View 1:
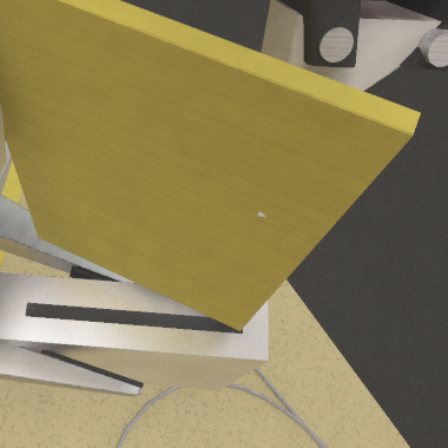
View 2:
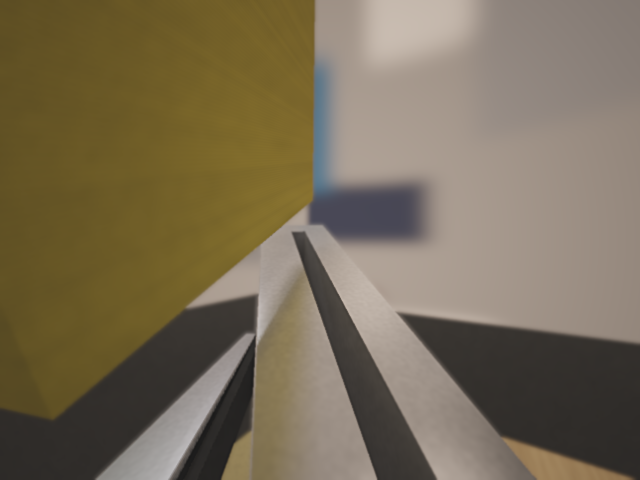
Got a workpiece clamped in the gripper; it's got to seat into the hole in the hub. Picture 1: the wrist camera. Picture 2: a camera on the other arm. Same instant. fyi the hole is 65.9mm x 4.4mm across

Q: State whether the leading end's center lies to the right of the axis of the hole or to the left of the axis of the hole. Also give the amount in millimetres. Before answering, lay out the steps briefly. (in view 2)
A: Leading end at [265, 232], hole at [319, 279]
Gap along the axis ≈ 9.4 mm
Pushed straight in, it lands at [266, 281]
Its miss has a component of 52.4 px to the left
Scale that way ≈ 5.37 px/mm
Offset = 52.4 / 5.37 = 9.8 mm
So: 9.8 mm left
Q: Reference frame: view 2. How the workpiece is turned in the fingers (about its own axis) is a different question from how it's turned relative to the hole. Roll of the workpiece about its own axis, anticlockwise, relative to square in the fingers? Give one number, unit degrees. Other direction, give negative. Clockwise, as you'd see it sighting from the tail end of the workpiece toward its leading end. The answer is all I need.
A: -24
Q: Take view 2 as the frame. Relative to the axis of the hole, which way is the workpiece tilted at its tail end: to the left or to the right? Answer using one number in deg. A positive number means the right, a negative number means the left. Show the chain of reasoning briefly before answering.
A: Leading end at [265, 232]
30 mm back along its center line: [254, 17]
If it were straight, that would be at [260, 19]
The difference has a component of 6.2 px to the left
At about 7.63 px/mm, that's 6.2 / 7.63 = 0.8 mm
Its tail end leans asin(0.8 / 30) = 2° that way, so its leading end points to the right
So: -2
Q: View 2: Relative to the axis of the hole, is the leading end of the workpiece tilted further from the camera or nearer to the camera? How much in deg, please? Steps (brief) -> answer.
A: If it were straight, the workpiece would be seen about 74° from end-on
It's seen about 73° from end-on
Its tail end leans 74 - 73 = 1° nearer to the camera, so its leading end points further from the camera
So: 1° further
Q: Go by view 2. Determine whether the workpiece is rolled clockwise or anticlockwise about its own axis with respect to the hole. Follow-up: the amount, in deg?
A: 22° clockwise
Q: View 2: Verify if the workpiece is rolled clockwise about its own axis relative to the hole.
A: Yes
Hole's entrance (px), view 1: [133, 318]
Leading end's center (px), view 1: [138, 277]
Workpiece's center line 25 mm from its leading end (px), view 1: [142, 244]
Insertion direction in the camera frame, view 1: [-0.01, 0.33, 0.95]
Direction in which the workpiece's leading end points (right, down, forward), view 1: [0.00, 0.35, 0.94]
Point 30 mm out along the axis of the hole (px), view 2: [327, 103]
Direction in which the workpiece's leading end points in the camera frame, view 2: [-0.02, 0.95, 0.32]
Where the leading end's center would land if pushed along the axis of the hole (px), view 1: [137, 287]
